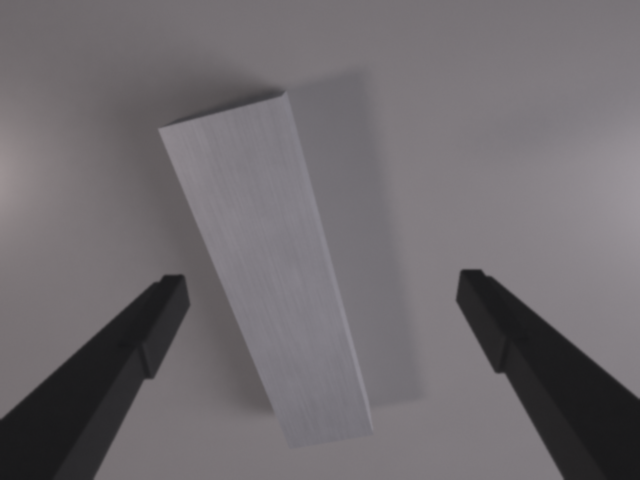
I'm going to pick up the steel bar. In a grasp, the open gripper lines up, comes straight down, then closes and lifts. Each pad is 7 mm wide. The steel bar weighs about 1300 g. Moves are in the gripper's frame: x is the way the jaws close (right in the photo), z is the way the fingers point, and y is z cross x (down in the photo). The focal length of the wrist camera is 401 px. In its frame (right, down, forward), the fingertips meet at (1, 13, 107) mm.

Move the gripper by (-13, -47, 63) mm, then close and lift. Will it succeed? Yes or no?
No

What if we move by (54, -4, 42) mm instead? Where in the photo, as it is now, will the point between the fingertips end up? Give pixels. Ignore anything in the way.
(471, 211)

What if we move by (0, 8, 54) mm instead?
(321, 231)

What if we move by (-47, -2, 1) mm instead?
(148, 281)

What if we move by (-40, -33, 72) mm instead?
(217, 121)

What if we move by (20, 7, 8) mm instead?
(390, 291)

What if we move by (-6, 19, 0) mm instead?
(301, 343)

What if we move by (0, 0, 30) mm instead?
(321, 239)

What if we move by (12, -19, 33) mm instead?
(358, 180)
